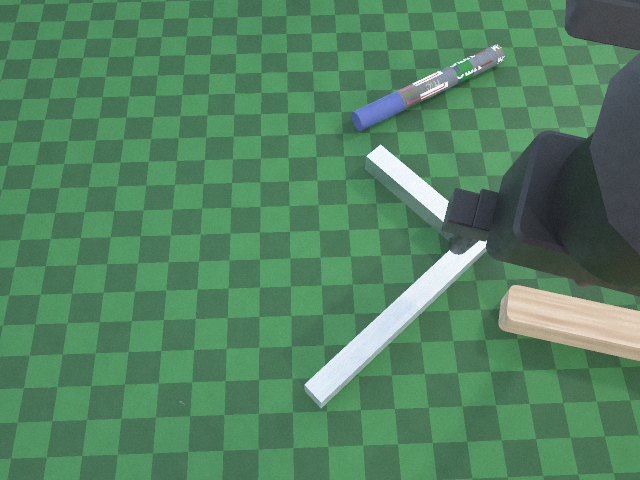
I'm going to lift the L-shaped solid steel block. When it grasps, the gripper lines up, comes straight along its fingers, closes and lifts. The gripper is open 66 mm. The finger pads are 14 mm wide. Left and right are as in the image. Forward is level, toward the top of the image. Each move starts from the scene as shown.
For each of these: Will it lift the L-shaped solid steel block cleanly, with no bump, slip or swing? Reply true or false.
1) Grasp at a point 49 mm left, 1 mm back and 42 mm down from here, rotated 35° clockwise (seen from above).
true
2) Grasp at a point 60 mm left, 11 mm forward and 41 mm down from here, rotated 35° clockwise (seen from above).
true
